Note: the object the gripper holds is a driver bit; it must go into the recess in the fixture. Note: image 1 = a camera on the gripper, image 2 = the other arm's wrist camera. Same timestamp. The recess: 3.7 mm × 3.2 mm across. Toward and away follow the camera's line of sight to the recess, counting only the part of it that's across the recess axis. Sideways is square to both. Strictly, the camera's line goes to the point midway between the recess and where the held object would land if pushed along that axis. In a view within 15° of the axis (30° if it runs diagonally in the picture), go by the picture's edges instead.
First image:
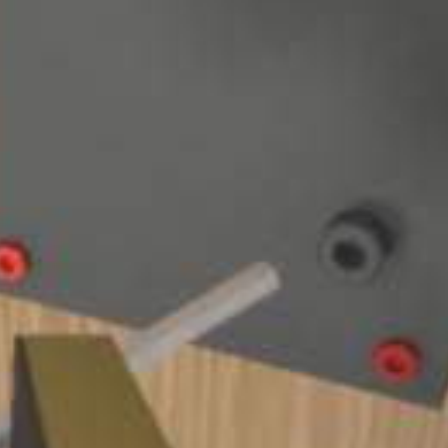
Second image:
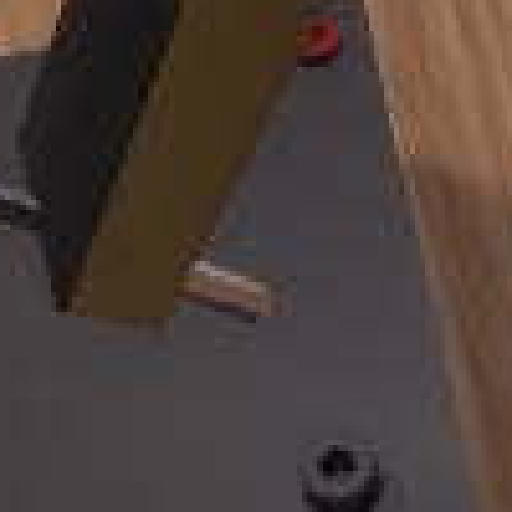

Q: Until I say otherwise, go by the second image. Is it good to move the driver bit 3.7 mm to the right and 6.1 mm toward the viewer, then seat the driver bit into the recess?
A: Not yet. Tilt the driver bit's rear end 31° to the right and 14° away from the viewer, pivoting on its tip. Roll it 21° clockwise, as seen from its rear end. Then make that move, and push it straight in.
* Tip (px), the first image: x=269, y=274
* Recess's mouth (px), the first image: x=348, y=256
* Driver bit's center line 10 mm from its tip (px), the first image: x=183, y=326
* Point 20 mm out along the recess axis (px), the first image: x=290, y=359
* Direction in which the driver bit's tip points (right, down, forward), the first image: [0.82, -0.47, 0.34]
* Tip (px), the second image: x=257, y=304
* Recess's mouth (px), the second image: x=337, y=464
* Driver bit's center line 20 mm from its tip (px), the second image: x=105, y=247
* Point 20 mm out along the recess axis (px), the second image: x=309, y=330
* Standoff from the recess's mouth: 16.4 mm
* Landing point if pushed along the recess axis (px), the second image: x=283, y=414
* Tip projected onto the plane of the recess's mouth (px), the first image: x=319, y=196

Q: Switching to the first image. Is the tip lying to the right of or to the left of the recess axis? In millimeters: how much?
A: 5.6 mm left

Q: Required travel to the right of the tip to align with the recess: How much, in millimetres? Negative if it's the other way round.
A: 5.6
